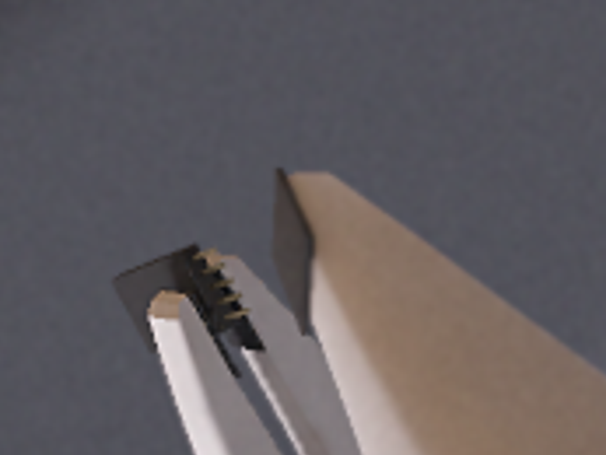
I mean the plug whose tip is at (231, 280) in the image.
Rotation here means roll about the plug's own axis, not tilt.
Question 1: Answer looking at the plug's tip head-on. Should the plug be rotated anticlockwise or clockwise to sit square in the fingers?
Anticlockwise
